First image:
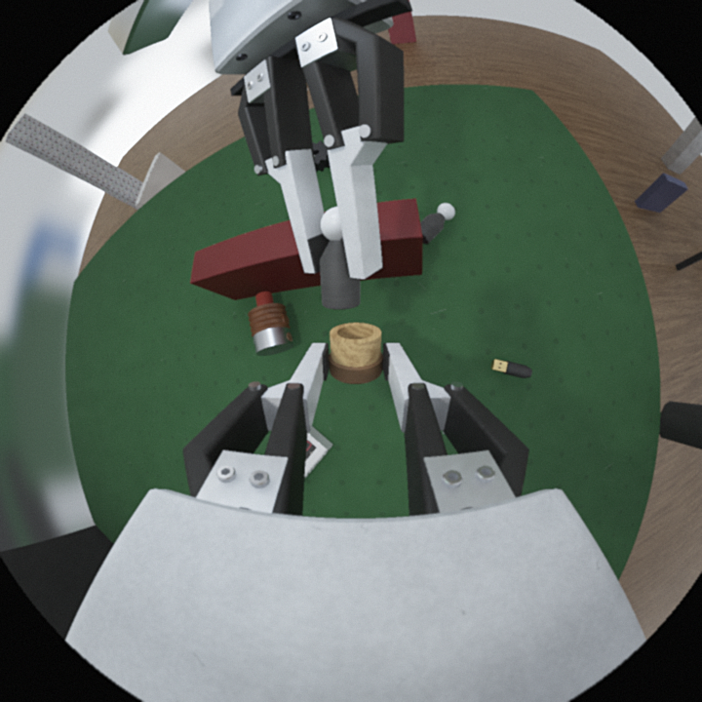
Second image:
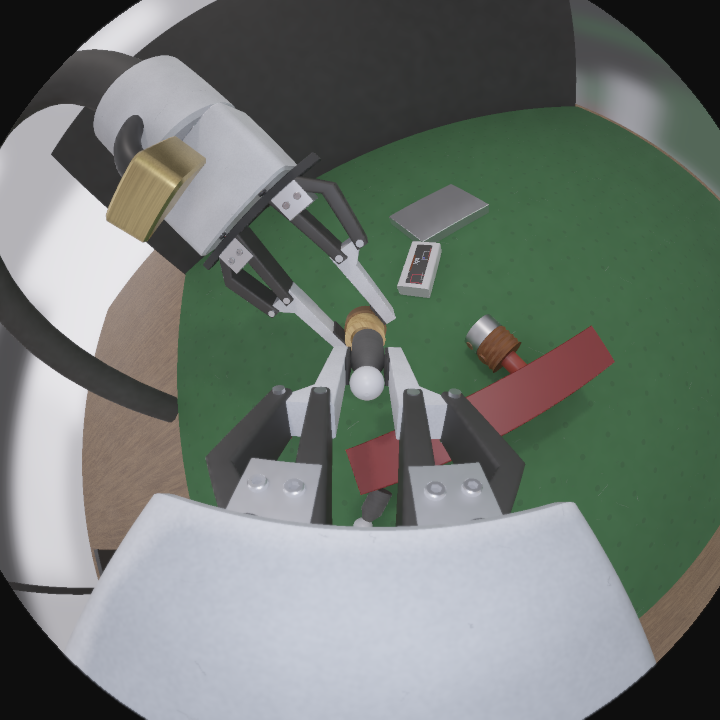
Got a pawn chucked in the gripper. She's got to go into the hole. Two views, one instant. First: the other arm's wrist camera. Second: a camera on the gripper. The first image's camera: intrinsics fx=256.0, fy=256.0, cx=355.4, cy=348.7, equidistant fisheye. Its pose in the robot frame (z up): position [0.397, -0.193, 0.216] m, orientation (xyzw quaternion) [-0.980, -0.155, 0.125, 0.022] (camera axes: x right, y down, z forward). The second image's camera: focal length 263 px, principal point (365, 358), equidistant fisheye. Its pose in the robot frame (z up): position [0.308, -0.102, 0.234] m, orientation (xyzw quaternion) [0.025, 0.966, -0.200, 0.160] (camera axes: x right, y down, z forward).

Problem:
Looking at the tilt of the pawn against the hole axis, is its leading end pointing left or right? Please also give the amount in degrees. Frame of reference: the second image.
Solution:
0°

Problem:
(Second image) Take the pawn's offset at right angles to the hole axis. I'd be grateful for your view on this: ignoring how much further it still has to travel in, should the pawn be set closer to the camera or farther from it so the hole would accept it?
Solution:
farther

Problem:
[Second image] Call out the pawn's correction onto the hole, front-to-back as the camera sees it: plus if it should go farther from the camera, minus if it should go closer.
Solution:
+8.8 mm
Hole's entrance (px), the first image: (355, 331)
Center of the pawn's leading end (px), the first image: (341, 304)
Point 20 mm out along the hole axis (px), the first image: (355, 295)
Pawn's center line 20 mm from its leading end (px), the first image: (339, 263)
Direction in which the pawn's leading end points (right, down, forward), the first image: [0.01, 0.89, 0.45]
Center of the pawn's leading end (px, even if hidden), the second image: (367, 341)
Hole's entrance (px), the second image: (365, 339)
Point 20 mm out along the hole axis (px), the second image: (364, 356)
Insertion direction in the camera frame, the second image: [0.02, -0.57, 0.82]
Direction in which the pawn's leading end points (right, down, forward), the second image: [0.02, -0.57, 0.82]
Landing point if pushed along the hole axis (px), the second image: (368, 328)
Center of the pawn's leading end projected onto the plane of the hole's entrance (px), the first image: (342, 336)

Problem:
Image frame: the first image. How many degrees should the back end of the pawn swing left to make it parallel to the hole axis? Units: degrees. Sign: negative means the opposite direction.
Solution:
0
